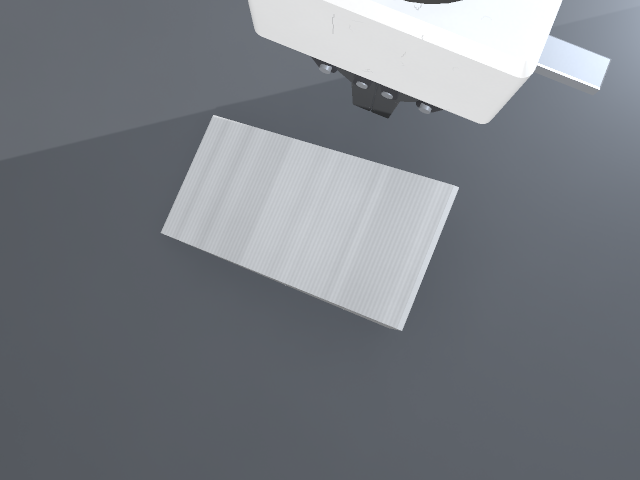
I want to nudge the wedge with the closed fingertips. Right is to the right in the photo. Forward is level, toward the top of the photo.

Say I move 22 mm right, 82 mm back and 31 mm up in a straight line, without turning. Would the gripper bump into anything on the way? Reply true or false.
true
